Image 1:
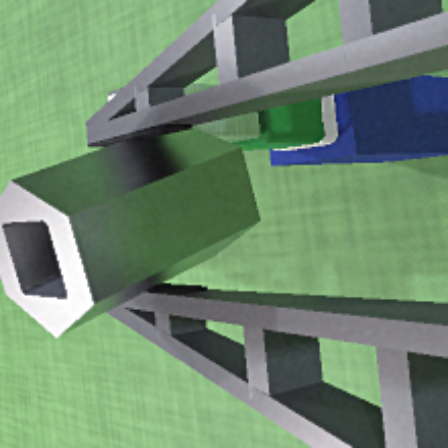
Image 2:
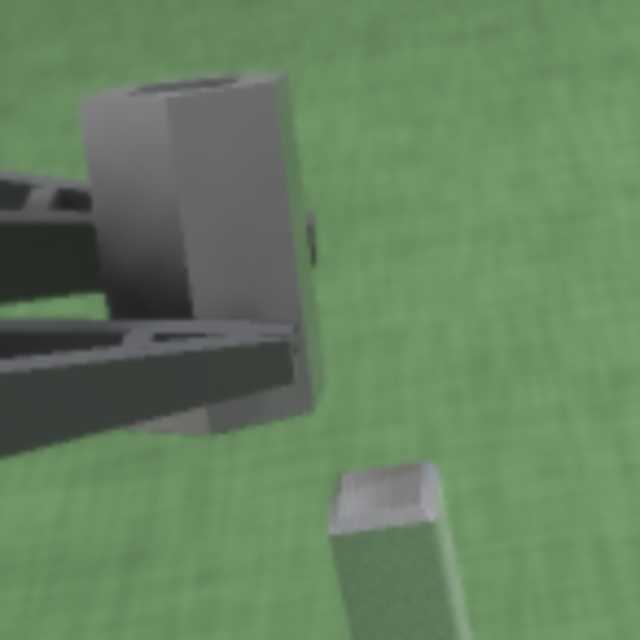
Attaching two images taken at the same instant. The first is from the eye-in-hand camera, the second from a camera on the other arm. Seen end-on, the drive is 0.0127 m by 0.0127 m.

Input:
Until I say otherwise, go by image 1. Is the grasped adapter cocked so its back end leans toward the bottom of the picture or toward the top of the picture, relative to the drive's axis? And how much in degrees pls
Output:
14° down

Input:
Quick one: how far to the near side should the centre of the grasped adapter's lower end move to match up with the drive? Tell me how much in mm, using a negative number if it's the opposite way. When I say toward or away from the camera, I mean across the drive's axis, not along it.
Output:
-22.3

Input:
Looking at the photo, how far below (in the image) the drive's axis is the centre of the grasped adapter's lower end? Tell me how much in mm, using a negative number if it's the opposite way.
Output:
15.8

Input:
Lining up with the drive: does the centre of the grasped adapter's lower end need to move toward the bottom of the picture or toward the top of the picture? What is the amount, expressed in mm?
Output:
15.8 mm up
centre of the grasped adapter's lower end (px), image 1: (197, 189)
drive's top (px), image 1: (125, 113)
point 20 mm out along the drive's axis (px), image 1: (56, 111)
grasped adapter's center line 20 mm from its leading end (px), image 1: (123, 220)
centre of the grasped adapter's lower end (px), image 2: (227, 408)
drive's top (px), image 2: (381, 488)
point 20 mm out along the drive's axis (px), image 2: (349, 337)
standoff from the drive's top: 3.6 mm
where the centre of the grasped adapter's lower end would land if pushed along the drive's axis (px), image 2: (233, 433)
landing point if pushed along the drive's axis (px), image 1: (209, 188)

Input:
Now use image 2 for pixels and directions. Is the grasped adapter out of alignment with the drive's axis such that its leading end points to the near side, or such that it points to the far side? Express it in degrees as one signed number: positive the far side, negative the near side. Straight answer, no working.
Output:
-13

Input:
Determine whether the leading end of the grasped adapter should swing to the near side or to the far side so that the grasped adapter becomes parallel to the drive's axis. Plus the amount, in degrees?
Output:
13° to the far side
